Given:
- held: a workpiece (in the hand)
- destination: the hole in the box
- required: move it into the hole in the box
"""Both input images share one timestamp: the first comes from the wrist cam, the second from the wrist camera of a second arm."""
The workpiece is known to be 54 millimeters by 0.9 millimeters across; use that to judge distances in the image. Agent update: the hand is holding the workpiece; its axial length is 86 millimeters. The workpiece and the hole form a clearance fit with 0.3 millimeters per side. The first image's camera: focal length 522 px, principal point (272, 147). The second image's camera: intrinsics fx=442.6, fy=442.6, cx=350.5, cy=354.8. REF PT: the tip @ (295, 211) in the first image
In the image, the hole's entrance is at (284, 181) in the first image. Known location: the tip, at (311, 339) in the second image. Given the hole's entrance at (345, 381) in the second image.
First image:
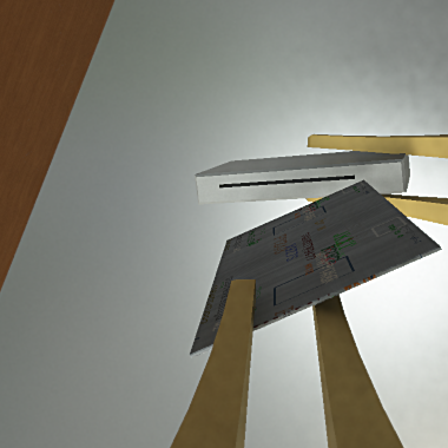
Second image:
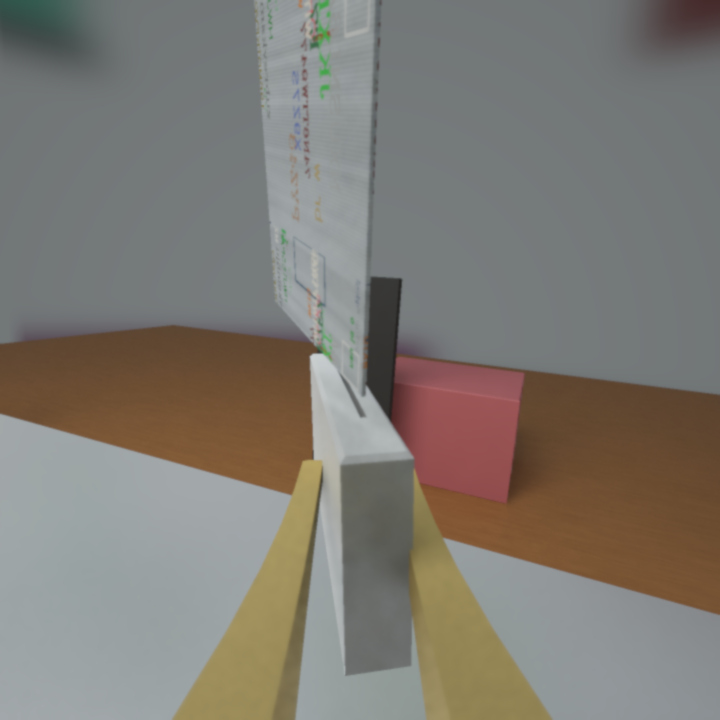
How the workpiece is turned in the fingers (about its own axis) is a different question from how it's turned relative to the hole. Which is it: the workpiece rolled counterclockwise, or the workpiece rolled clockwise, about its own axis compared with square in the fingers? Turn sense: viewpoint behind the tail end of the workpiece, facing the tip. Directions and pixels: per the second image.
counterclockwise
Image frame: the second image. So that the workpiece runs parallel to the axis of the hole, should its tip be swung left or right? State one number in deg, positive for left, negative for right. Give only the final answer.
-1
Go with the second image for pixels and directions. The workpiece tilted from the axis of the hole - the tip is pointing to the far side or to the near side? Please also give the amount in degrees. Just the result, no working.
17 degrees to the far side
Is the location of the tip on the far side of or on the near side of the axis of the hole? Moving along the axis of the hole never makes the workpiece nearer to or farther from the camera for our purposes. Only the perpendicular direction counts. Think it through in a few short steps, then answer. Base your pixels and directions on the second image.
The second image: tip at (311, 339), hole at (345, 381)
The first image: tip at (295, 211), hole at (284, 181)
Let g be the gap along the axis, d the offset away from the second image's camera, and s the offset to the right in the second image
s ≈ -8.2 mm
In the second image it looks 10.3 mm out along the axis: 0.96 g + 0.27 d + 0.01 s = 10.3
In the first image it looks 2.4 mm out along the axis: 0.31 g + 0.79 d - 0.52 s = 2.4
Solving: g = 12.9 mm, d = -7.4 mm
Final answer: near side
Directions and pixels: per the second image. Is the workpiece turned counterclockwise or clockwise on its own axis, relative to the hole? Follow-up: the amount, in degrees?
18 degrees counterclockwise
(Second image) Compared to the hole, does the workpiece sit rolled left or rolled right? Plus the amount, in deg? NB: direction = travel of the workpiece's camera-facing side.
18 degrees right
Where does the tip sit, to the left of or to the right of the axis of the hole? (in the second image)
left
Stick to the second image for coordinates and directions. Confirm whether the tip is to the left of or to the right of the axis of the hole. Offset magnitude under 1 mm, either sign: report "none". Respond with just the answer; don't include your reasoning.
left
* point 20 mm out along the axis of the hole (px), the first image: (269, 191)
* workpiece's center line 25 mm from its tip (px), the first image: (298, 227)
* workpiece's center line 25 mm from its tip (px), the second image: (308, 234)
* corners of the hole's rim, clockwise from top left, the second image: (332, 360), (336, 359), (366, 415), (359, 416)
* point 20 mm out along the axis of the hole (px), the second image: (344, 306)
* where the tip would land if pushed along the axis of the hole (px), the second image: (313, 391)
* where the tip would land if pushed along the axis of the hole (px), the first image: (303, 203)
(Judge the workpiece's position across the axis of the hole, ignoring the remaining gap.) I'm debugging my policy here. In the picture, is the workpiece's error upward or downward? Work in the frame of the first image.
Downward
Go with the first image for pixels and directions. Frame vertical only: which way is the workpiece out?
Toward the bottom
